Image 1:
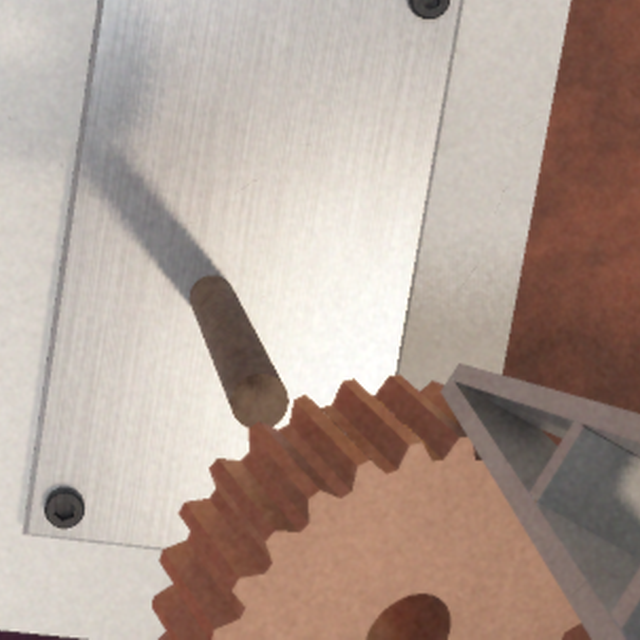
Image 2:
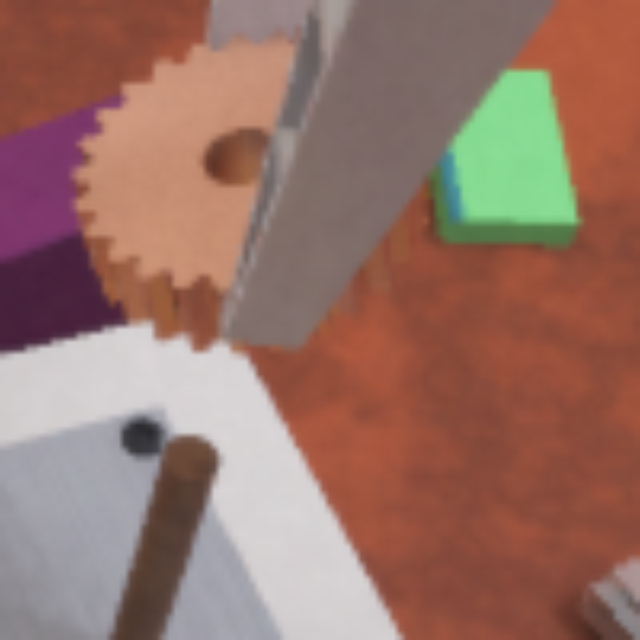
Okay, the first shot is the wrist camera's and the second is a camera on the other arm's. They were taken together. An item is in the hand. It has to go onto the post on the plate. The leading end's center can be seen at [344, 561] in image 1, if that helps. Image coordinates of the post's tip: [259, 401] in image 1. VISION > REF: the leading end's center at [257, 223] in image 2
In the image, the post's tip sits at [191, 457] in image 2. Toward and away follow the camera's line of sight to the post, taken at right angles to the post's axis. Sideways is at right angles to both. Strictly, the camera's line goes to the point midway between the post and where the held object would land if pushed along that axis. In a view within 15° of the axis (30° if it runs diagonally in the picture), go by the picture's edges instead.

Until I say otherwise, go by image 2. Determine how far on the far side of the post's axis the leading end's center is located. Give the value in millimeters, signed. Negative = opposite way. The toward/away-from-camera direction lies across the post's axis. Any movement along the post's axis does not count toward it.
-0.7
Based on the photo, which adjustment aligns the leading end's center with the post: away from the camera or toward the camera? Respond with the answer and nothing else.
Away
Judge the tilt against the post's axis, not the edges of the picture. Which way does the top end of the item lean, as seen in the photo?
Left
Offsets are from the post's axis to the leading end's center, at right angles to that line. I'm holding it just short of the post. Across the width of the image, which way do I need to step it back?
To the right.
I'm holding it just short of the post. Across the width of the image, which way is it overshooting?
To the left.
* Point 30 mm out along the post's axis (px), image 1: [308, 508]
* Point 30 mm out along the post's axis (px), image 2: [243, 289]
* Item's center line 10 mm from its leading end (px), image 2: [241, 157]
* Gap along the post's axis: 40.9 mm
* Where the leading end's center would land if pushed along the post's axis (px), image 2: [184, 460]
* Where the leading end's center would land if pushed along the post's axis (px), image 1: [268, 401]
